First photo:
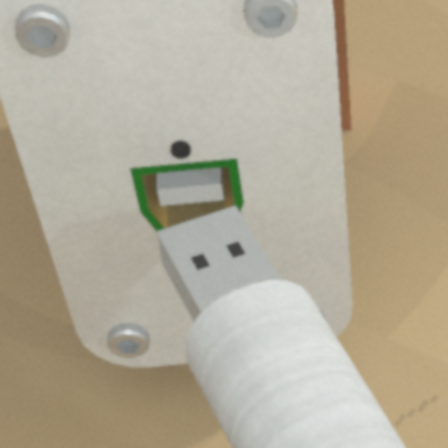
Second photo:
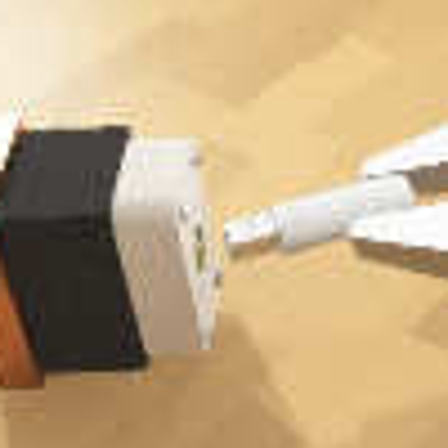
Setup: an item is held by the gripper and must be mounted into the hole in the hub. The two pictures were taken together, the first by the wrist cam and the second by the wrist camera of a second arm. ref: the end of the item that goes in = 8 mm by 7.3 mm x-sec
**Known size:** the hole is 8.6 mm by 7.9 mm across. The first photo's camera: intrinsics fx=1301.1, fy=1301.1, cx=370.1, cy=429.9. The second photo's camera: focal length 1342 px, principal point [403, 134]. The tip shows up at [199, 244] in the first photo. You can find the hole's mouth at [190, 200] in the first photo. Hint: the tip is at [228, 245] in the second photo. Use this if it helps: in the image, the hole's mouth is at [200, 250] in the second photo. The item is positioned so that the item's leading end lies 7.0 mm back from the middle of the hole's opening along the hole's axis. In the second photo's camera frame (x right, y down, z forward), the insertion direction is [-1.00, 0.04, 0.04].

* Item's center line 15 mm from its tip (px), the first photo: [260, 350]
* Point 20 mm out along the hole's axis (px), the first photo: [193, 351]
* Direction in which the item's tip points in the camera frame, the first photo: [-0.44, -0.72, 0.54]
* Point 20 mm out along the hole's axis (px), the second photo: [281, 247]
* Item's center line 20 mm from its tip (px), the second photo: [306, 223]
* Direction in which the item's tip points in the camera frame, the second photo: [-0.94, 0.25, -0.24]
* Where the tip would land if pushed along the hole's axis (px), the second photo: [200, 246]
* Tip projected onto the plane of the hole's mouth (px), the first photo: [198, 195]

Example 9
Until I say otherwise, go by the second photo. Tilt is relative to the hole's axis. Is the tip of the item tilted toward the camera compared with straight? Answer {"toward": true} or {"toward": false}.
{"toward": true}

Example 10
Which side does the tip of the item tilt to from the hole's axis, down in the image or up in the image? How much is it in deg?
13.6° down

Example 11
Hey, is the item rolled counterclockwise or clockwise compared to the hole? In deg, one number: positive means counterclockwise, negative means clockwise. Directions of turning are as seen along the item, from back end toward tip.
-1.9

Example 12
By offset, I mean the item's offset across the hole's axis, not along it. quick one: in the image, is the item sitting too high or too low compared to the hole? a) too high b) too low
a

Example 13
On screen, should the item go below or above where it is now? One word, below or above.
below
